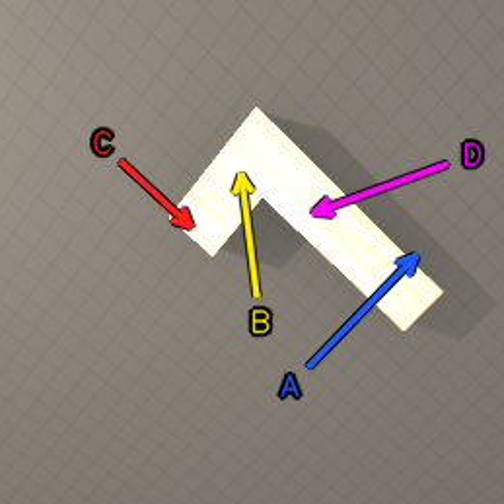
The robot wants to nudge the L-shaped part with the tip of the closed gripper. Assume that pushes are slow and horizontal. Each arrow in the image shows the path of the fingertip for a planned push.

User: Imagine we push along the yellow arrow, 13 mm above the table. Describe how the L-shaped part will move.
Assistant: It slides, and turns clockwise by about 30° (seen from above).
